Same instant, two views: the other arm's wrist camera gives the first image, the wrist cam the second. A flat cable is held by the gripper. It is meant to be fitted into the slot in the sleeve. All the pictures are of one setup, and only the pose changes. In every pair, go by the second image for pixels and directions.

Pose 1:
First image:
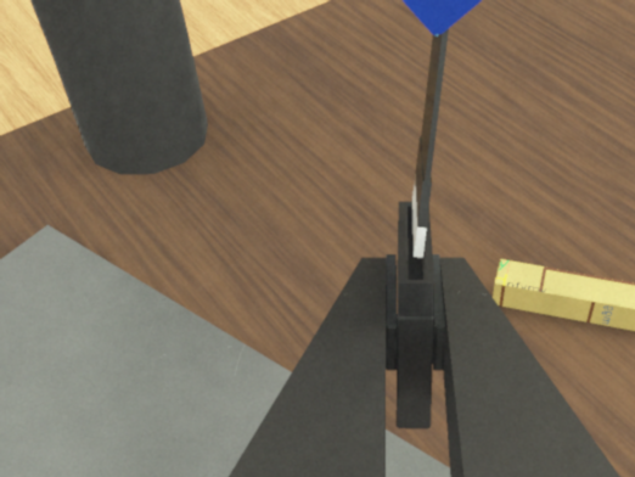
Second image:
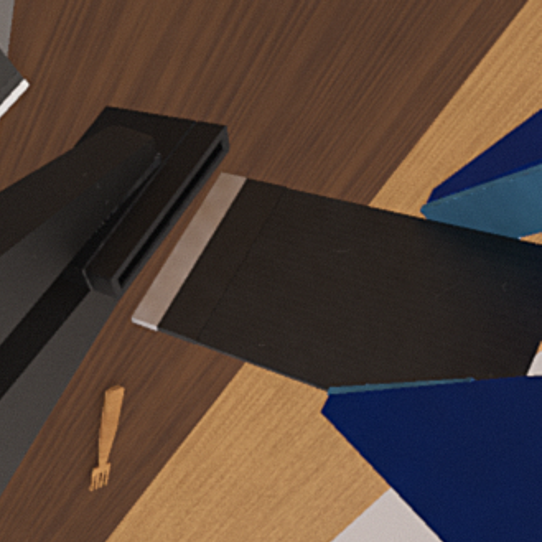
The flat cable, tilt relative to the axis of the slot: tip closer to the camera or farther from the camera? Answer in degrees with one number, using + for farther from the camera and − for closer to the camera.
-7
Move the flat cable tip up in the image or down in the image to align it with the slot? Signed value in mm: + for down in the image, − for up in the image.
-4.4
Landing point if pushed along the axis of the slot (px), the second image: (155, 237)
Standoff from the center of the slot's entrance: 4.2 mm

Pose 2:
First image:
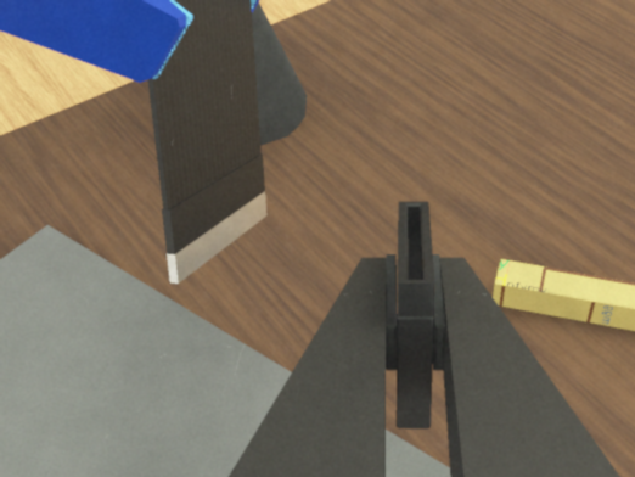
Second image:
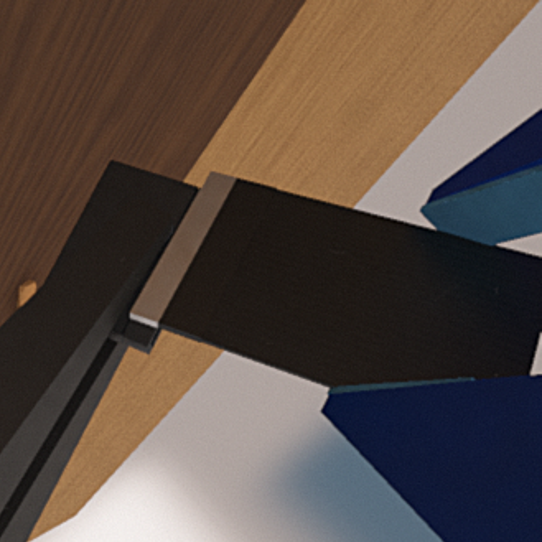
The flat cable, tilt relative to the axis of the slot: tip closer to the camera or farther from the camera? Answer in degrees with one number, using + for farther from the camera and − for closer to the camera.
0
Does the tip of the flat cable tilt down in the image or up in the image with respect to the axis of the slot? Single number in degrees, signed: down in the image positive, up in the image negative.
2
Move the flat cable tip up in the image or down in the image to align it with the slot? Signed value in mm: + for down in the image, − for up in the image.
4.3
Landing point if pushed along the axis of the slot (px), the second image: (162, 237)
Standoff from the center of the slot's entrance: 1.5 mm

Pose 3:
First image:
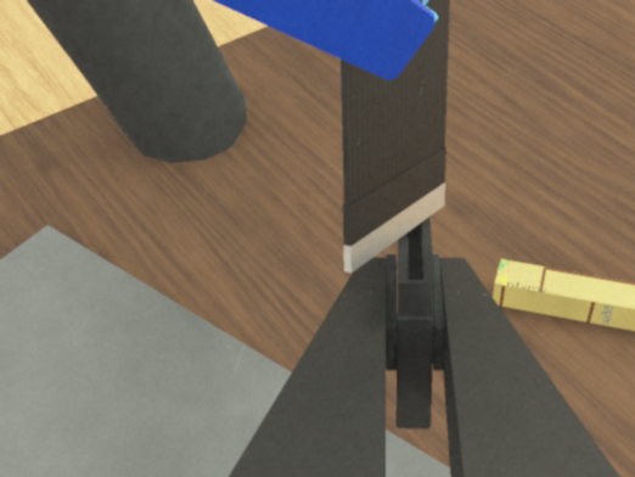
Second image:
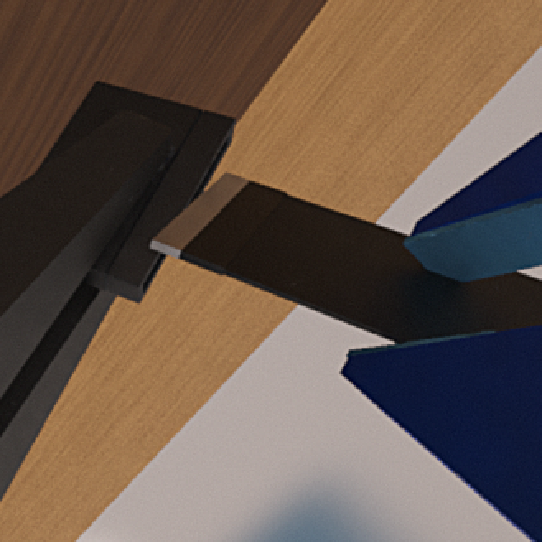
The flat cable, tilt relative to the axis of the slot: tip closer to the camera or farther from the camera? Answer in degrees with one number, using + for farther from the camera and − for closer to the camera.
1
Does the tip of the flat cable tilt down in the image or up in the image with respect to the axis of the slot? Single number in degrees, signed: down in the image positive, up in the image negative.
-1
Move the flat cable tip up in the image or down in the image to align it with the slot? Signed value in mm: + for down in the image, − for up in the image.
0.6
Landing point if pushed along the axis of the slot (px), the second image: (186, 204)
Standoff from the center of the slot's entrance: 0.8 mm
